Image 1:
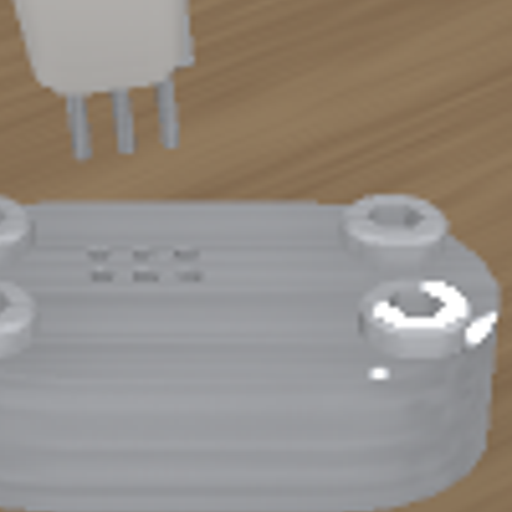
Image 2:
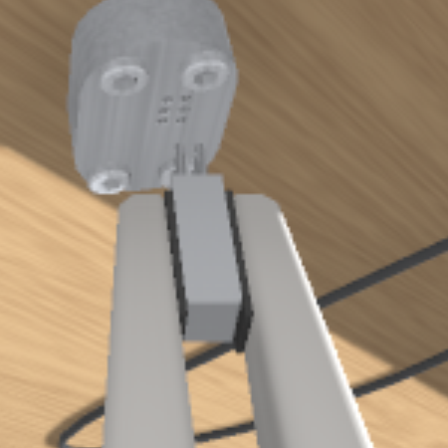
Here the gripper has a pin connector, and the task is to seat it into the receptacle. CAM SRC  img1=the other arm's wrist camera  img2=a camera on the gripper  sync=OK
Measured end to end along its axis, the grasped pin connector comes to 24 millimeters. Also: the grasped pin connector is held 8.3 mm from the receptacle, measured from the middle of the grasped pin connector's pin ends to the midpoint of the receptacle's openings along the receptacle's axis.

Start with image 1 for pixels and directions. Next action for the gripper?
Swing the pin connector's back end 8° to the right and 6° further from the camera, pivoting on its tip. Move the pin connector 1.3 mm to the right. Then push it straight in.
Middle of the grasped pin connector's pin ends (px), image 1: [125, 137]
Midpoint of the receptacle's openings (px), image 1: [143, 264]
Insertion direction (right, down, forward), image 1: [-0.01, 0.88, 0.48]
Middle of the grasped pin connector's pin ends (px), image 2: [187, 158]
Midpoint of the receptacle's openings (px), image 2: [174, 110]
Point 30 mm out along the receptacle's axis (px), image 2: [219, 326]
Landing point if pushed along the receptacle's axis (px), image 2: [176, 105]
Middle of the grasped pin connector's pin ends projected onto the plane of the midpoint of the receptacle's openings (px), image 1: [121, 263]
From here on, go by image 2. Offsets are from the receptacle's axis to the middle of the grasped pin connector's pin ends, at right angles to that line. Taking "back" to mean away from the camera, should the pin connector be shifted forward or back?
back
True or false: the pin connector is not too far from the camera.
True
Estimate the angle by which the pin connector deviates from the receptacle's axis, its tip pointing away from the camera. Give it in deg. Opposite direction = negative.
9
